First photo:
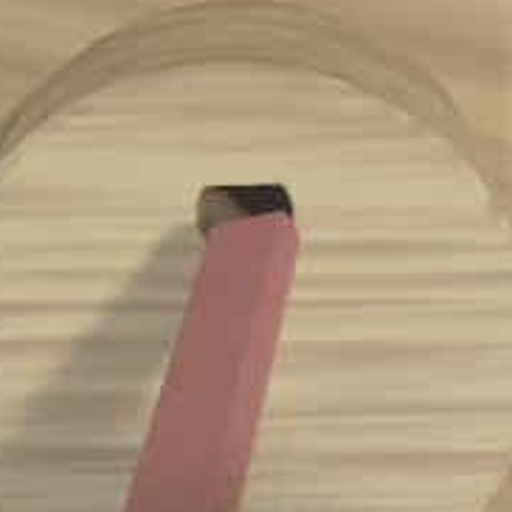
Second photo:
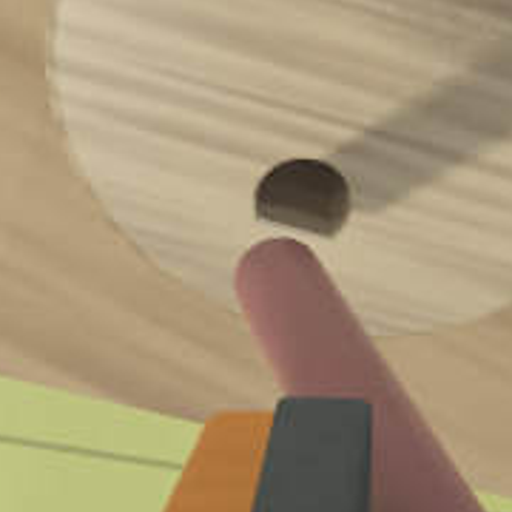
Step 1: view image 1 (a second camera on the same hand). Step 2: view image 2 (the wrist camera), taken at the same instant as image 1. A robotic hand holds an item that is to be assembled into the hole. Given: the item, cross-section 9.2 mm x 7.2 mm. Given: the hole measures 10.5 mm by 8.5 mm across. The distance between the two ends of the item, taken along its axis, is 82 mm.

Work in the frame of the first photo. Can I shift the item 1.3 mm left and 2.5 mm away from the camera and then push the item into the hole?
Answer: Not yet. Swing the item's rear end 6.2 degrees right and 14.6 degrees towards the camera, pivoting on its tip. Turn it 15.8 degrees clockwise, as seen from its rear end. Then make that move, and slide it straight in.
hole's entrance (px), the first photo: (244, 215)
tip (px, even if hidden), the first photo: (255, 237)
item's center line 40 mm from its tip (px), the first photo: (186, 495)
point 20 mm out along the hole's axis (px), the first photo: (239, 277)
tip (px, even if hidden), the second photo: (277, 279)
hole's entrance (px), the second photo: (303, 203)
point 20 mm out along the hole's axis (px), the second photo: (297, 287)
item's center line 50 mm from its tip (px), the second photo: (376, 454)
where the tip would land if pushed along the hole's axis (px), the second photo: (283, 217)
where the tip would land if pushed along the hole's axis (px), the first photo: (258, 194)
